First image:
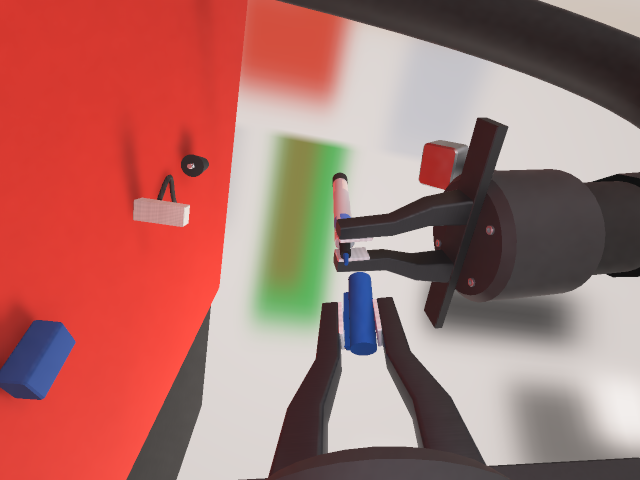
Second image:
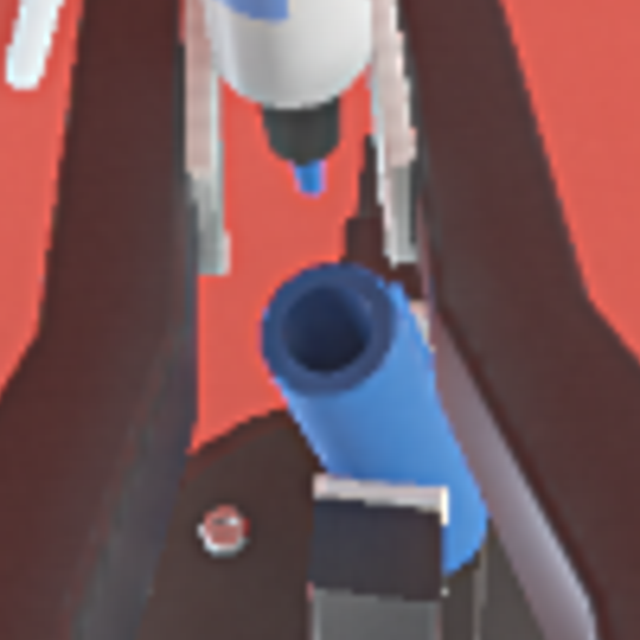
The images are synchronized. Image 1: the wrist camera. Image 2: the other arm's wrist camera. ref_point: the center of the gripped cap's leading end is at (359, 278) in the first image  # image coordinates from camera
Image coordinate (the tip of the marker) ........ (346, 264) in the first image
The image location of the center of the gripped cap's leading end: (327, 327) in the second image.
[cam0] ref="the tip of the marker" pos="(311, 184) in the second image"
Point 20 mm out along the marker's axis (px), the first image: (348, 292)
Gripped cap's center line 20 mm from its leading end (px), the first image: (361, 315)
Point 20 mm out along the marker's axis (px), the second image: (328, 316)
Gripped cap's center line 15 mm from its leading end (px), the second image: (372, 411)
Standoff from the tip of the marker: 11 mm
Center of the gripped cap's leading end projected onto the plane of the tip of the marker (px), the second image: (317, 256)
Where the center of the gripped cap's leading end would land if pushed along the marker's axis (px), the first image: (357, 264)
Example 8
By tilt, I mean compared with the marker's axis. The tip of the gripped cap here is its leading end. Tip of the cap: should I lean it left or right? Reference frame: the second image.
Right.
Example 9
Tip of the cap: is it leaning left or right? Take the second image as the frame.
Left.
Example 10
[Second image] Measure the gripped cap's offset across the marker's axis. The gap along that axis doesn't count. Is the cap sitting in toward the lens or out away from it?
in
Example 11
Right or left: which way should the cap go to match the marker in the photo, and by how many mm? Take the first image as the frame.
Left, 6 mm
